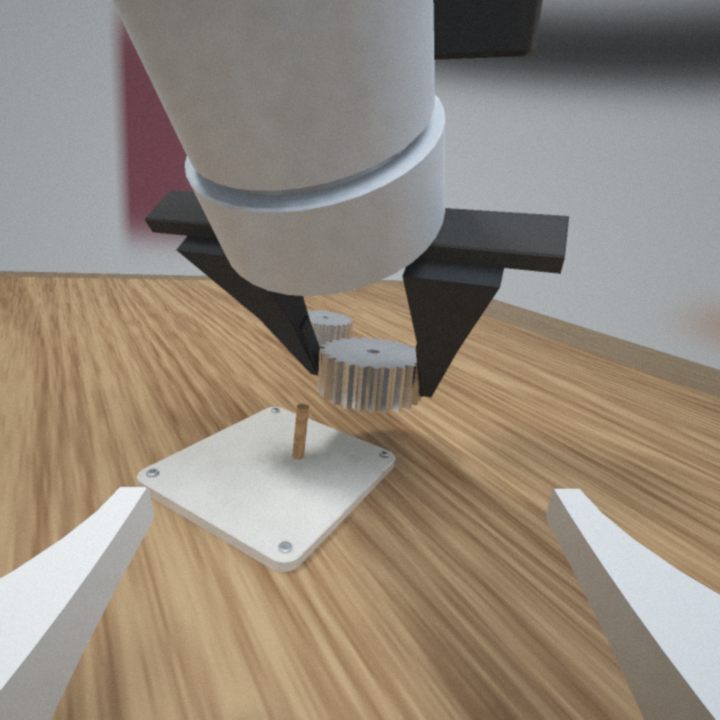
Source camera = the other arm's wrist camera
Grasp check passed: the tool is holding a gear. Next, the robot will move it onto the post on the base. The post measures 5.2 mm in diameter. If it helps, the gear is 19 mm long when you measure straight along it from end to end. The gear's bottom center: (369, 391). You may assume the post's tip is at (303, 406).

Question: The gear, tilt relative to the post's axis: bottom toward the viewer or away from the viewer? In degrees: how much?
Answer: Toward, 2°
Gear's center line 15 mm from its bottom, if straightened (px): (374, 359)
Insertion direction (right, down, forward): [-0.13, 0.93, 0.33]
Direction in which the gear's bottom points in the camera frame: [-0.07, 0.95, 0.30]
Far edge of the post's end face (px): (303, 403)
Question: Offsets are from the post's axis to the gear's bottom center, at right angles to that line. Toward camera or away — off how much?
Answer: 14.8 mm away from the camera.
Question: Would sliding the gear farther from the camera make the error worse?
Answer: Yes
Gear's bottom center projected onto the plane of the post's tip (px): (368, 399)
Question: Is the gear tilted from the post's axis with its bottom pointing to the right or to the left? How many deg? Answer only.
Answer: Right, 3°
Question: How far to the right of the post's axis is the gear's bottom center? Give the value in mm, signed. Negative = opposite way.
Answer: 27.4
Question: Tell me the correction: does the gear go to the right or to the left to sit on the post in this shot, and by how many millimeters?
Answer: To the left, 27.4 millimeters
